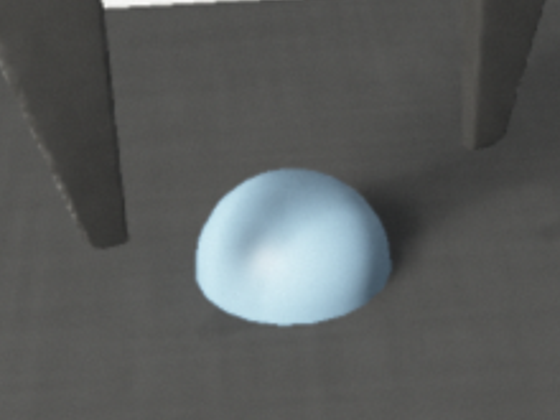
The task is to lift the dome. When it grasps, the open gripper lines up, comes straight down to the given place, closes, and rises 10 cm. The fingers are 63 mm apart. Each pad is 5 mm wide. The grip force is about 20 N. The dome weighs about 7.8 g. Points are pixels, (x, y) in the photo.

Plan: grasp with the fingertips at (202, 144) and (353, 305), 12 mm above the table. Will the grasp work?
No
